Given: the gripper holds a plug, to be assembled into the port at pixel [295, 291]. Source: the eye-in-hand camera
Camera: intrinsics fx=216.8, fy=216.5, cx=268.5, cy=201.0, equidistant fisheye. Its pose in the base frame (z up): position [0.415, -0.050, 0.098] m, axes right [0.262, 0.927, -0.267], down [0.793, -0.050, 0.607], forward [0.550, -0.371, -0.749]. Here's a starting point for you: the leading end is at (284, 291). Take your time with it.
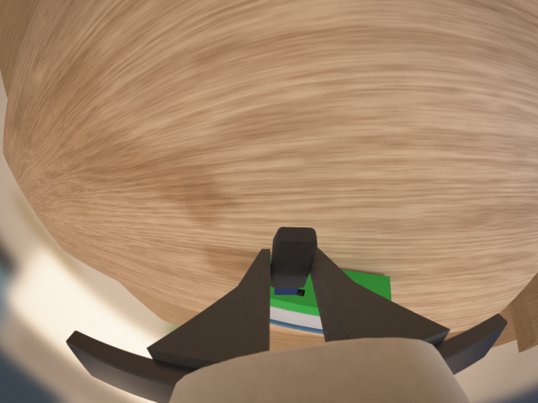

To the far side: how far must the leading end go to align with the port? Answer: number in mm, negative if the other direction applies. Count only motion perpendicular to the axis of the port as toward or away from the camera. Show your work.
Leading end at (284, 291), port at (295, 291)
Gap along the axis ≈ 24.9 mm
Pushed straight in, it lands at (282, 308)
Its miss has a component of 19.0 px to the near side
Scale that way ≈ 1.34 px/mm
Offset = 19.0 / 1.34 = 14.2 mm
Final answer: +14.2
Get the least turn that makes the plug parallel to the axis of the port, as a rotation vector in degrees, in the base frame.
[0, 0, 2]
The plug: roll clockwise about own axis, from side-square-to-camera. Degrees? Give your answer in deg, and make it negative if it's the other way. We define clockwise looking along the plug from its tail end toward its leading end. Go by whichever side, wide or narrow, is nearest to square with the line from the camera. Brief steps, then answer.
Across its leading end, its midline runs from (274, 291) to (295, 291)
Square to the camera, that would run from (274, 289) to (295, 293)
So it's rolled about 13° counterclockwise
Final answer: -13
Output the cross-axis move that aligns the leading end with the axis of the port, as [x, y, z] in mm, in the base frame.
[1.5, 5.3, -14.6]
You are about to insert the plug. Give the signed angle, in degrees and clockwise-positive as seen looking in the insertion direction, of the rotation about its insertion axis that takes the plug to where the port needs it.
+15°
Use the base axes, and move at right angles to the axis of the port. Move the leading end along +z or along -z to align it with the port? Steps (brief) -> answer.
Move right ≈ 6.3 mm, along [0.27, 0.96, -0.05]
Move to the far side ≈ 14.2 mm, along [-0.01, -0.05, -1.00]
z: 6.3 × -0.05 + 14.2 × -1.0 = -14.5 mm
Final answer: -z
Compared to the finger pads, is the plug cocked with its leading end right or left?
Left
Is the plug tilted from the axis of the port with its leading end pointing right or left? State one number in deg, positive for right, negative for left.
-2
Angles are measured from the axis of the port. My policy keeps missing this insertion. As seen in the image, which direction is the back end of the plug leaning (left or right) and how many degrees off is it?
Right, 2 degrees
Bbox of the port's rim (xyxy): [285, 286, 305, 296]
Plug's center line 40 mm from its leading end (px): (294, 246)
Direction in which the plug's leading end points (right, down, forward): [-0.04, 0.77, 0.63]
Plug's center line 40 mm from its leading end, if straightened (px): (290, 246)
